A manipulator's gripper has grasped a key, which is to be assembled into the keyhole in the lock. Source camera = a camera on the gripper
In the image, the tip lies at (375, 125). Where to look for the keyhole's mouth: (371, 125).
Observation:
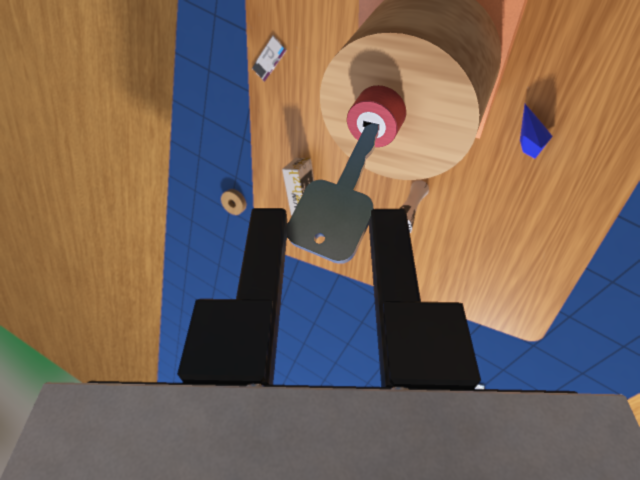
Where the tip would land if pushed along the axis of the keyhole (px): (385, 110)

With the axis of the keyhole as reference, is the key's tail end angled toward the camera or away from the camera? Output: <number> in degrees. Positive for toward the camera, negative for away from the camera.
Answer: -20.6

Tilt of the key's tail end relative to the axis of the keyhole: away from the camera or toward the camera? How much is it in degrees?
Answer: Away, 20.6°
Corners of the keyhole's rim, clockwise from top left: (362, 120), (379, 124), (379, 130), (362, 126)
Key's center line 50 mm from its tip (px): (322, 235)
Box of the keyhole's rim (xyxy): [362, 120, 379, 130]

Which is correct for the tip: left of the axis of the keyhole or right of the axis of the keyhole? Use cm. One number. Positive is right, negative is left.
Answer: 0.17

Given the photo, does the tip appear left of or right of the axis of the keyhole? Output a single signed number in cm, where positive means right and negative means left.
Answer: 0.17
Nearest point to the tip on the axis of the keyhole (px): (361, 140)

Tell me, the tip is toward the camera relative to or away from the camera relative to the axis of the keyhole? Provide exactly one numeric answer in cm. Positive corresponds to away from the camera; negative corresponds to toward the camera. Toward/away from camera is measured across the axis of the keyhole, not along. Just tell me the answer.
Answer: -1.03
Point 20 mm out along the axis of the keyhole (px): (353, 153)
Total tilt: 21.2°
